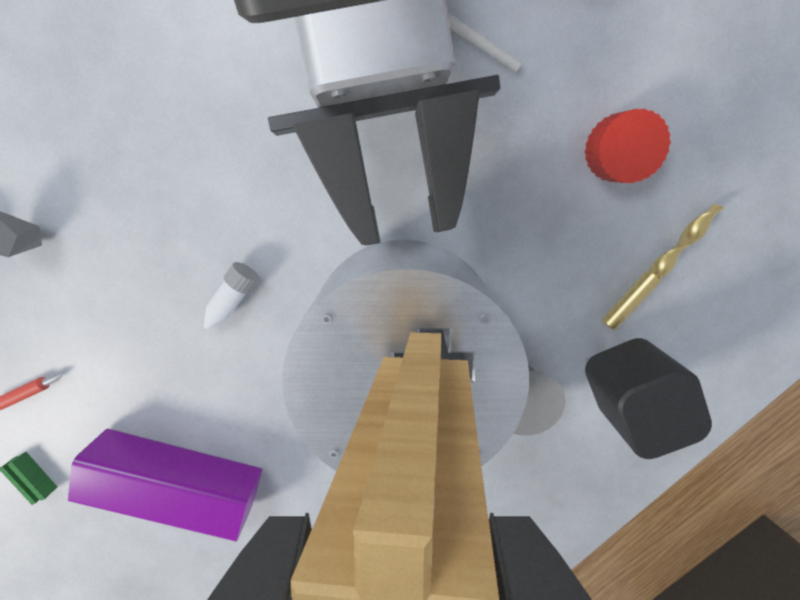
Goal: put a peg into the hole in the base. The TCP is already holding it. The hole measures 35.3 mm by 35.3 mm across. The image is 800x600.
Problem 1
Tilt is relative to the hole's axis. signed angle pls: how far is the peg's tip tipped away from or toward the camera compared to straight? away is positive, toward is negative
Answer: +6°
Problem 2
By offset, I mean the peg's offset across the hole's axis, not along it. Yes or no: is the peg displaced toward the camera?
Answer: Yes
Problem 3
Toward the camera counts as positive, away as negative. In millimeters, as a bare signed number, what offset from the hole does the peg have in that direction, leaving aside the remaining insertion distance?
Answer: 3.2
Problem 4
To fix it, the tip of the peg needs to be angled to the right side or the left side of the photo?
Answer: It needs to be angled to the left side.
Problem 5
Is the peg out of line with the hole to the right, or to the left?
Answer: left
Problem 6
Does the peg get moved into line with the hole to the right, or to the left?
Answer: right
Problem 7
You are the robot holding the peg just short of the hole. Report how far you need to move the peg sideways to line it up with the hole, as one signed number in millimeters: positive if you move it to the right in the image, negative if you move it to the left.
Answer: +4.0 mm
